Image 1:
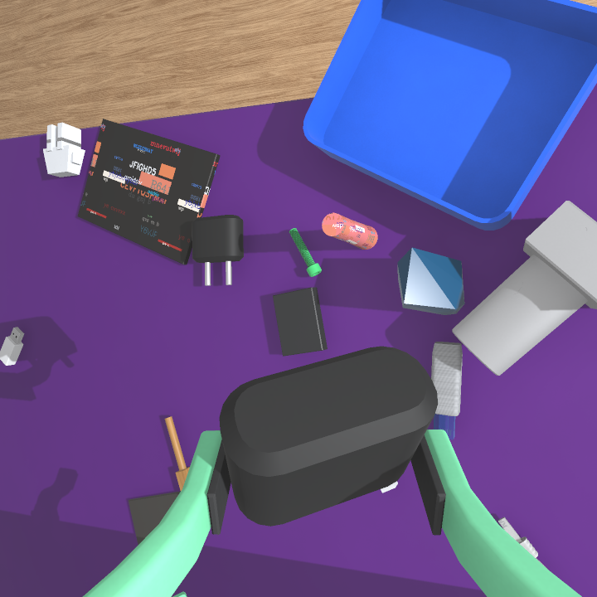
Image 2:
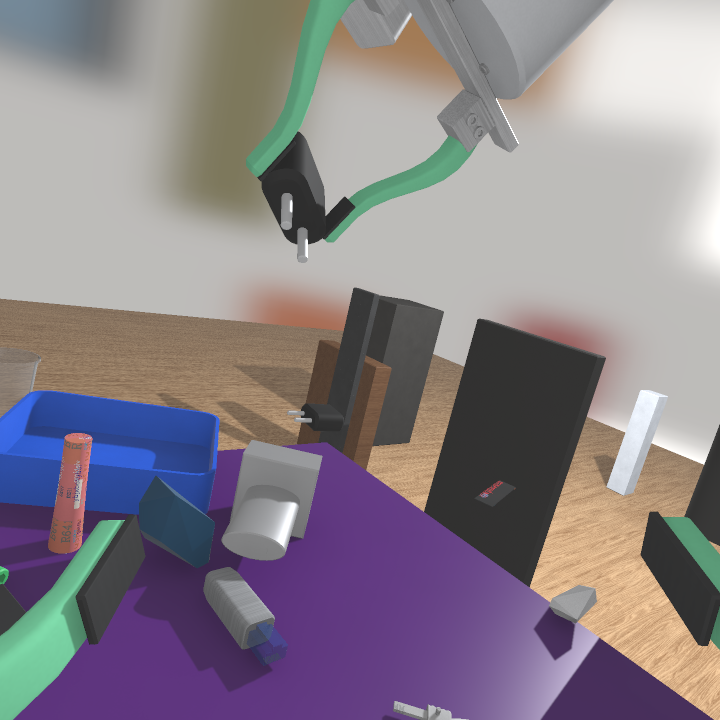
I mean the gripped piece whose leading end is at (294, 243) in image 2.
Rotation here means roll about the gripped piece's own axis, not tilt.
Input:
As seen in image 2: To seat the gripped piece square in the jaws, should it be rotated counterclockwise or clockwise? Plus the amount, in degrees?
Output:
19.7 degrees counterclockwise
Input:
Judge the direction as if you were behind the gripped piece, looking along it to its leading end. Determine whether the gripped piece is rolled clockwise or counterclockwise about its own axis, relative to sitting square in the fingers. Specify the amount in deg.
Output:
19.7 degrees counterclockwise
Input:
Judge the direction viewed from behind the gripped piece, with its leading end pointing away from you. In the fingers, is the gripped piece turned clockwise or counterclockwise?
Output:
Counterclockwise
